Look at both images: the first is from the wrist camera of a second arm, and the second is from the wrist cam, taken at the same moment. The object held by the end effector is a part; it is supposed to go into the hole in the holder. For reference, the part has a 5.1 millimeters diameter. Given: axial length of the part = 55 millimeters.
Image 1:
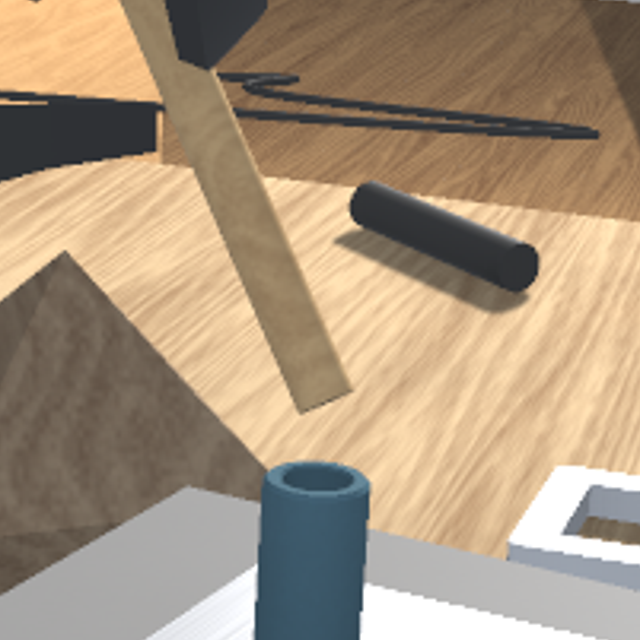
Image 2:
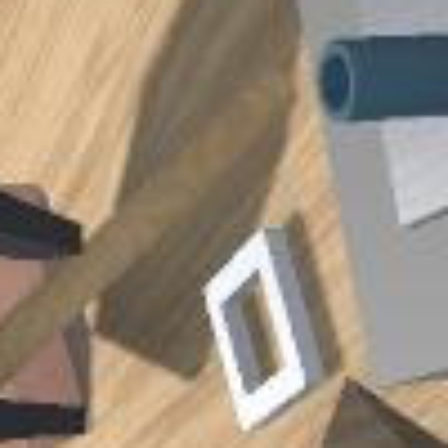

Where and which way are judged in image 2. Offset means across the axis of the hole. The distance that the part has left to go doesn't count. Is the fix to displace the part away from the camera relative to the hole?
No
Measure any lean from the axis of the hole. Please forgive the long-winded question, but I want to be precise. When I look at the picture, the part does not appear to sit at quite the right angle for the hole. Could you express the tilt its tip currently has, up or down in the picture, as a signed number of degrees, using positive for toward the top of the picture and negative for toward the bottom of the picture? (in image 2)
+34.0°
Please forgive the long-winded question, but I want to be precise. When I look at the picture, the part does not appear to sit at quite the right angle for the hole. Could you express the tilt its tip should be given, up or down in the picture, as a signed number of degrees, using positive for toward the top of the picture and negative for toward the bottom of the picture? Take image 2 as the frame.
-34.0°
